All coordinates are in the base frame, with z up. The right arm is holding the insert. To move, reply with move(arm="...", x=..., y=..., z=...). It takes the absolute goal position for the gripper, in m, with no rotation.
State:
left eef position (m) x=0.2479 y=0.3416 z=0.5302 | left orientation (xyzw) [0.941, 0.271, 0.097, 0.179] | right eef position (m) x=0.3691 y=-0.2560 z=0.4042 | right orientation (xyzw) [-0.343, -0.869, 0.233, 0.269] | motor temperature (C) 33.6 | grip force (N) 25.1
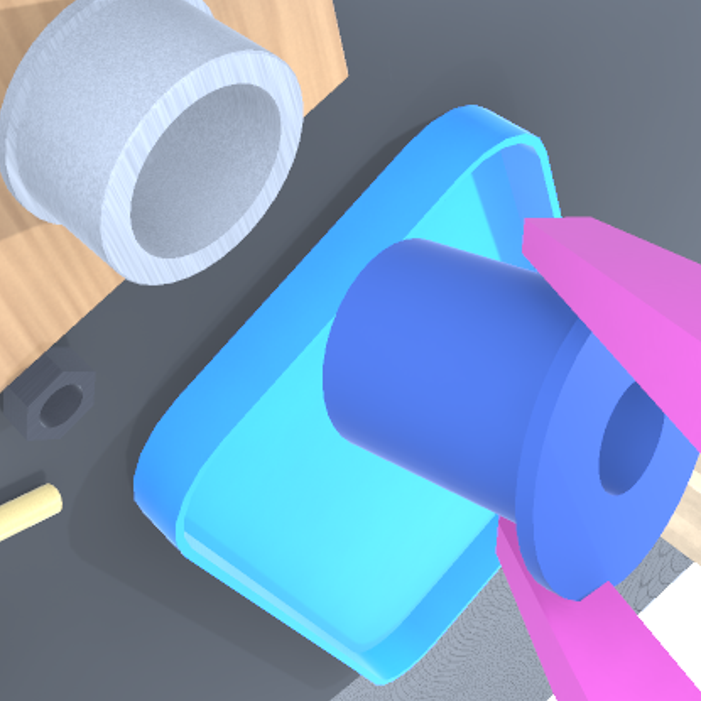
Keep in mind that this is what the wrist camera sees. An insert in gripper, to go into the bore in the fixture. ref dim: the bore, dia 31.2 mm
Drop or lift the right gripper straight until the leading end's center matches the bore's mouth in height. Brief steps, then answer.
Now at x=0.3691 y=-0.2560 z=0.4042
Move by x=0.0000 y=0.0000 z=-0.0426
x: 0.3691 + 0.0000 = 0.3691
y: -0.2560 + 0.0000 = -0.2560
z: 0.4042 - 0.0426 = 0.3616
=> move(arm="right", x=0.3691, y=-0.2560, z=0.3616)
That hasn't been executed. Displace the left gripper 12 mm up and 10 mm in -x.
move(arm="left", x=0.2379, y=0.3416, z=0.5422)
